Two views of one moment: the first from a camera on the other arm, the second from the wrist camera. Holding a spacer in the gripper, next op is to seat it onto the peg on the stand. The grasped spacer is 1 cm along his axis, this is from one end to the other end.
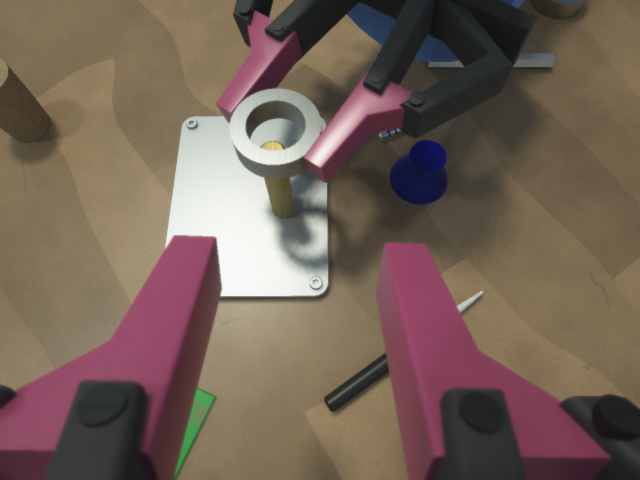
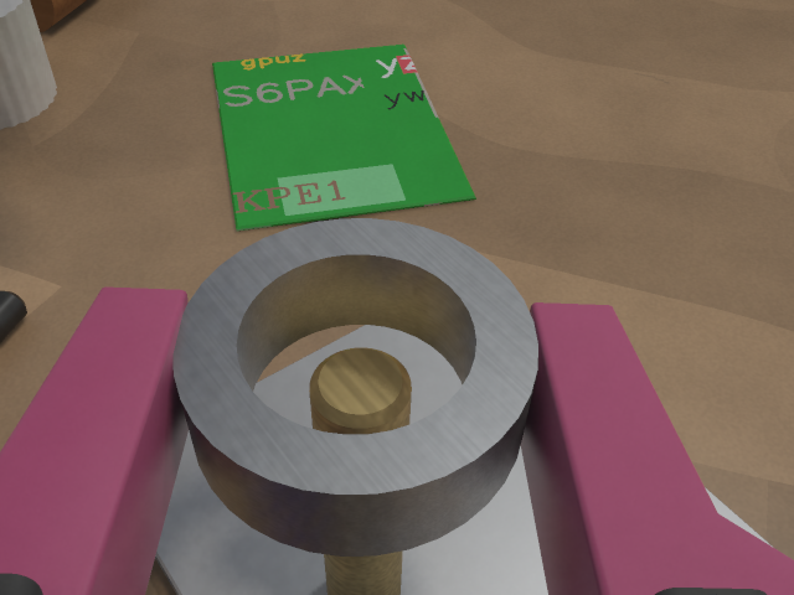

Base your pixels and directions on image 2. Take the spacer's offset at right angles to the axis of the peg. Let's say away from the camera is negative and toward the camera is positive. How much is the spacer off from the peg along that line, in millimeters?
+3.8 mm
